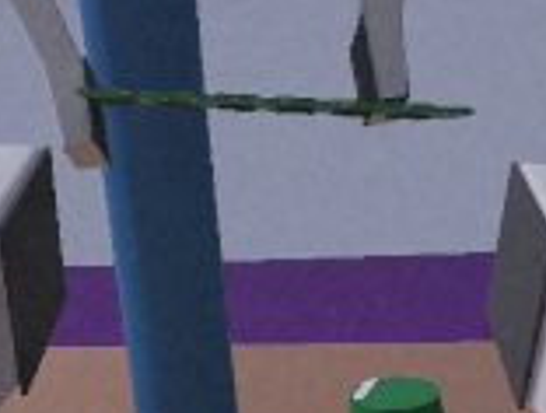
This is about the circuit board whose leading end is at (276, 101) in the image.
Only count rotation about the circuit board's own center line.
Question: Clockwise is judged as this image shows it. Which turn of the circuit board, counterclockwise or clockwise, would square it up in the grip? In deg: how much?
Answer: 11.3° counterclockwise
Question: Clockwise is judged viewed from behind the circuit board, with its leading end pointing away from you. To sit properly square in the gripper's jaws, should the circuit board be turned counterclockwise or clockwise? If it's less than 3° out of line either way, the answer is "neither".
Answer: Clockwise
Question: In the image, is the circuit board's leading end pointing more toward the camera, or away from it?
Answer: Toward
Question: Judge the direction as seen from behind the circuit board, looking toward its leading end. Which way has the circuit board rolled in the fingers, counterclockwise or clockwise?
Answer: Counterclockwise
